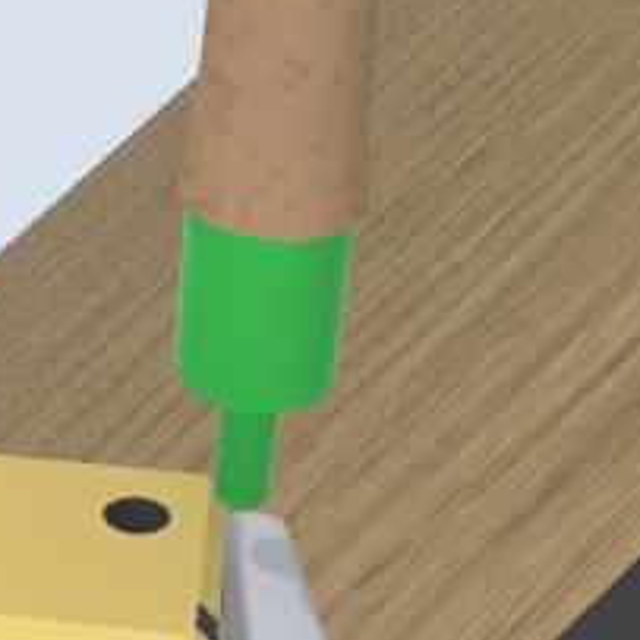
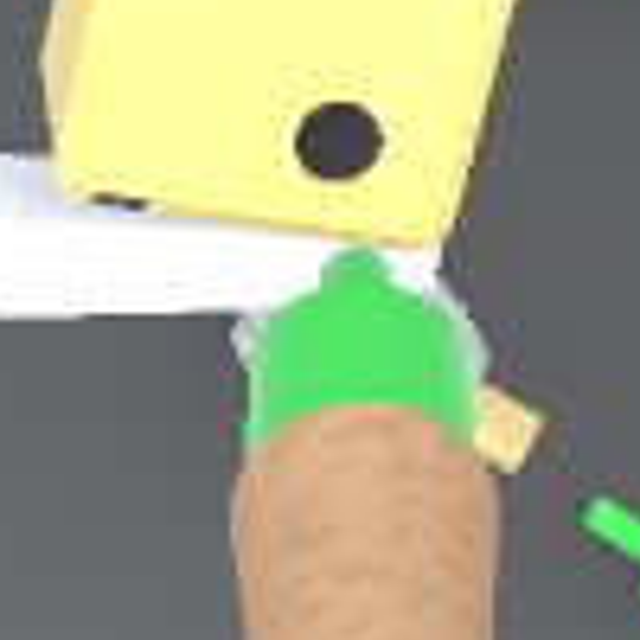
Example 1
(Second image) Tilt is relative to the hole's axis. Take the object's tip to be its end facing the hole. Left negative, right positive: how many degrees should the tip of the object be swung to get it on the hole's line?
-8°

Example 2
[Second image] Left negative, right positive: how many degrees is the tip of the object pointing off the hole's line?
8°

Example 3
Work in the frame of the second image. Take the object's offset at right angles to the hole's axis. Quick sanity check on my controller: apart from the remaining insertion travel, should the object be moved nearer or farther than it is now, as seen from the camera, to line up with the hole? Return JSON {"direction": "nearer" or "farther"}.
{"direction": "nearer"}
